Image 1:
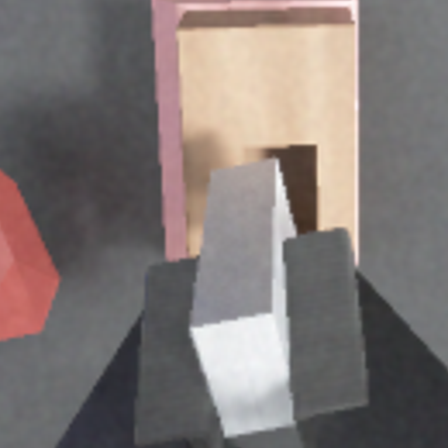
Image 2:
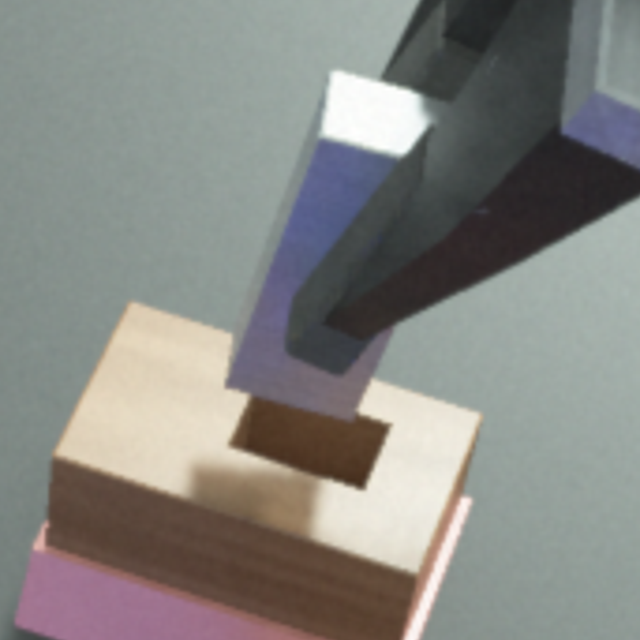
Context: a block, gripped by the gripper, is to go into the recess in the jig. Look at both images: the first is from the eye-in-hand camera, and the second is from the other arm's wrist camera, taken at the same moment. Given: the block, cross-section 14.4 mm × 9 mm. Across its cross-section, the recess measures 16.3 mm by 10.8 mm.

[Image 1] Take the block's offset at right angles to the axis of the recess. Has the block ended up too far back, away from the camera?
No
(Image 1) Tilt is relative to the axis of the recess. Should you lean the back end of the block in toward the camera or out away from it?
toward
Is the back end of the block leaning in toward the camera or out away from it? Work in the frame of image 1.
away
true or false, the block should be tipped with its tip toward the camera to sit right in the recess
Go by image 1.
false
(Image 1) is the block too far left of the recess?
yes
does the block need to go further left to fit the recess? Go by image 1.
no
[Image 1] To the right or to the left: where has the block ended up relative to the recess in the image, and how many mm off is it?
To the left, 3.5 mm
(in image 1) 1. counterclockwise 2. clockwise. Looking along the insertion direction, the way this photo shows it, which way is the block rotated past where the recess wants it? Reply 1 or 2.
1
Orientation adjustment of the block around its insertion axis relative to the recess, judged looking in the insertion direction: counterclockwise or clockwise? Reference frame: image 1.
clockwise
